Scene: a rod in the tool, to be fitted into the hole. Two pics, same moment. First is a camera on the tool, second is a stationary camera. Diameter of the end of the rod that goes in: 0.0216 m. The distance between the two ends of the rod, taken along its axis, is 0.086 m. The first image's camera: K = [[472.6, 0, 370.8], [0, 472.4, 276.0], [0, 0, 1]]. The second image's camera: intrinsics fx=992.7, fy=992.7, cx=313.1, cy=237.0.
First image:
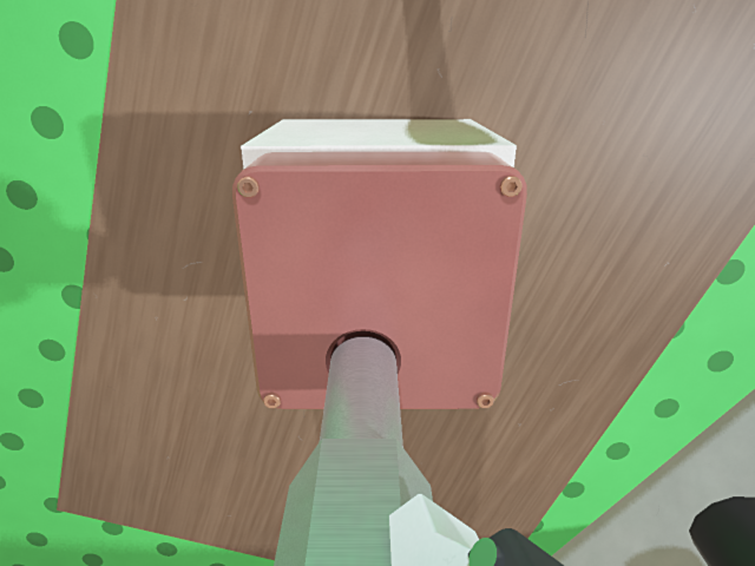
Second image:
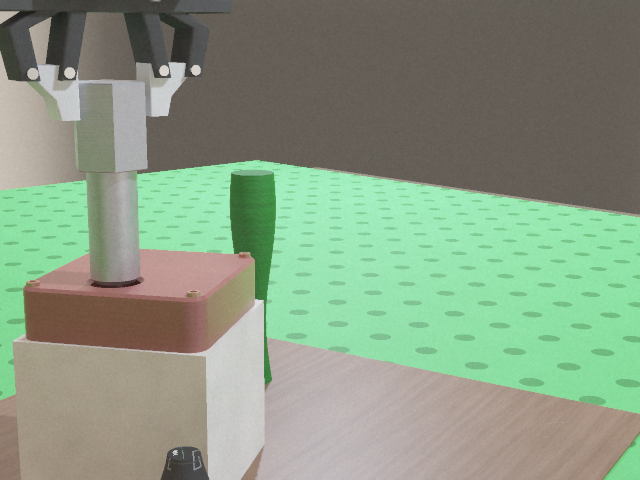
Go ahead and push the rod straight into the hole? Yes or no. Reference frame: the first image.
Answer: Yes. It's lined up and straight, so guide it straight in.
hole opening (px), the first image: (363, 361)
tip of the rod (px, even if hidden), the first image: (363, 361)
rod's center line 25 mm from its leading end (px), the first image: (362, 413)
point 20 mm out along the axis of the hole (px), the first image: (362, 401)
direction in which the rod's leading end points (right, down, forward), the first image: [0.00, -0.41, 0.91]
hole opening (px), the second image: (115, 280)
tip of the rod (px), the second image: (115, 280)
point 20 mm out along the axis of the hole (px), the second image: (113, 236)
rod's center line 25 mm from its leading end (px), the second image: (113, 224)
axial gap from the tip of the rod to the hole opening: 0.1 mm
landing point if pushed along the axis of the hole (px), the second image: (115, 280)
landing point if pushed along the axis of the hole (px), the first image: (363, 361)
